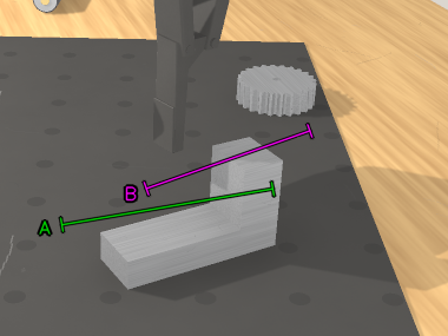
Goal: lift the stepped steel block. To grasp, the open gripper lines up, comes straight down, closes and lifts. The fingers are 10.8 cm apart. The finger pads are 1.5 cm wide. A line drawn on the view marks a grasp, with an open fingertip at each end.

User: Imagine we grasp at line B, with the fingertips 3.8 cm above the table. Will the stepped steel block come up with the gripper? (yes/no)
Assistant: yes
